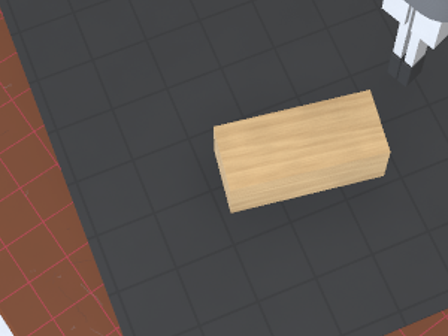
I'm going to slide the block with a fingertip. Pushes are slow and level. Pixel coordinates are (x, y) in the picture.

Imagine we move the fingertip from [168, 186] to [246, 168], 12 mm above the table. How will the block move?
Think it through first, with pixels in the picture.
In the picture, it goes mostly right.
The center of mass is at [300, 151]. Projected to the push's height, it's at [299, 155].
The push's line passes through the center of mass.
Pushing right, through the center of mass, slides it with almost no turn.
Answer: It slides along with almost no turn.
